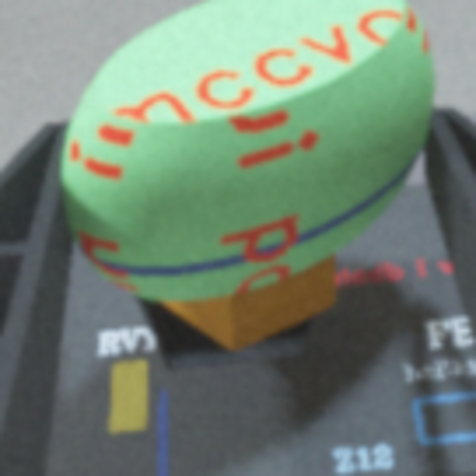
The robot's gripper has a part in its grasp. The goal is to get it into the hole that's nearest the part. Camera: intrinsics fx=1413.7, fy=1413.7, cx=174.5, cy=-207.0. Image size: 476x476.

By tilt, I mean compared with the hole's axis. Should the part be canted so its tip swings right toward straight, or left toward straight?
Right

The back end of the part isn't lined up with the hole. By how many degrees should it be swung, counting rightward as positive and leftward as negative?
-6°

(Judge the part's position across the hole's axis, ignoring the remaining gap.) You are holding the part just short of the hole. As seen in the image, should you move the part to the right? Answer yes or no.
No

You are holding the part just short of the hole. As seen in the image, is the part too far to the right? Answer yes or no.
Yes

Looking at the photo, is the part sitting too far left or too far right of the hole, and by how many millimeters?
Too far right, 3.1 mm

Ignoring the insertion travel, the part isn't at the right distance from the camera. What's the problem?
It's too close to the camera.

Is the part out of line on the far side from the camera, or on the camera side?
On the camera side, 4.1 mm.

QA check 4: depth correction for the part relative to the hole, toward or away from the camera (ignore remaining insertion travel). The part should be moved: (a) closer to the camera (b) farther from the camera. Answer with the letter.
b

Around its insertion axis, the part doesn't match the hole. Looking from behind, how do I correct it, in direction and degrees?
Clockwise by 27°

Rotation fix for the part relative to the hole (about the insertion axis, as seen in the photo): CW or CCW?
CW

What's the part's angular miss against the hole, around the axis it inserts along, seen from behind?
27 degrees counterclockwise
